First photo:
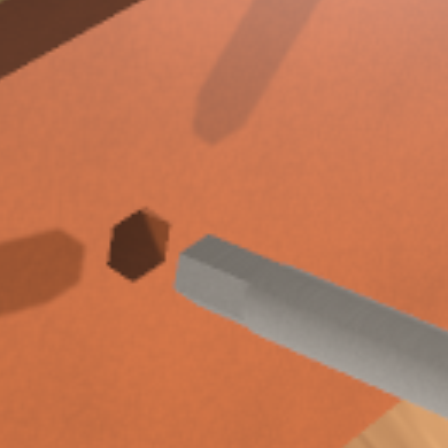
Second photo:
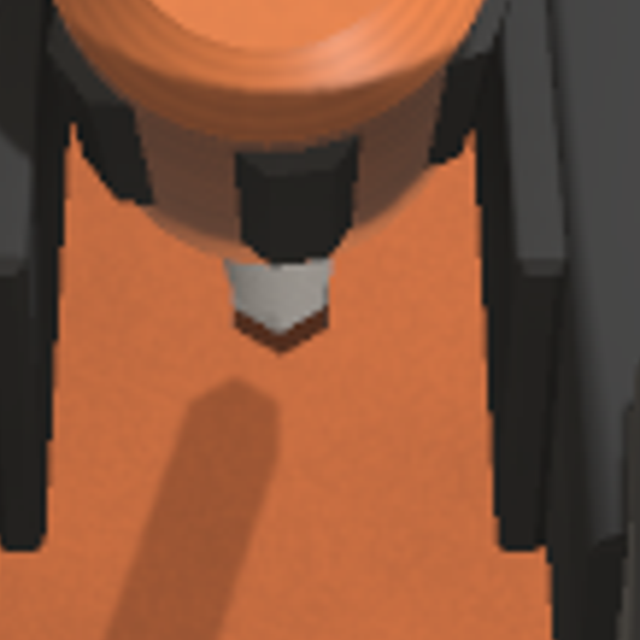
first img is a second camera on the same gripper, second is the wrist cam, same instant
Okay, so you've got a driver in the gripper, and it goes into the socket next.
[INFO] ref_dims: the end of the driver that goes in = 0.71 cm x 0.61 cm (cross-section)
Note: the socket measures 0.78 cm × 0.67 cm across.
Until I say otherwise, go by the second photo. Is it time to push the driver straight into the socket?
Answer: Yes. It's lined up and straight, so push it straight in.

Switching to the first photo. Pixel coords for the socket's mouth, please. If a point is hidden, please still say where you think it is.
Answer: (139, 244)

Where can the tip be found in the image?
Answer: (199, 268)

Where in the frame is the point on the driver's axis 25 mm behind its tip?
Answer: (390, 350)

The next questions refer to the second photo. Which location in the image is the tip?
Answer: (279, 281)

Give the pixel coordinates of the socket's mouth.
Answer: (281, 299)

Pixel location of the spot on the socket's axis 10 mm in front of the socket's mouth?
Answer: (281, 280)

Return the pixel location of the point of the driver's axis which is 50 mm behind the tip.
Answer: (275, 157)

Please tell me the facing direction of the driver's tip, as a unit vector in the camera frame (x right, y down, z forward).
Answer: [0.00, 0.33, 0.94]

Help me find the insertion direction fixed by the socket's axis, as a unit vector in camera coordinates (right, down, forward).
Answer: [0.00, 0.33, 0.94]

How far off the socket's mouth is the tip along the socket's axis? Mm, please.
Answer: 8 mm

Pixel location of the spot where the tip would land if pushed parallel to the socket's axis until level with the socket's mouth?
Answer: (278, 298)

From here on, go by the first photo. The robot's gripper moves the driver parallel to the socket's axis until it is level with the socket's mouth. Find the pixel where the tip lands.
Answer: (139, 242)
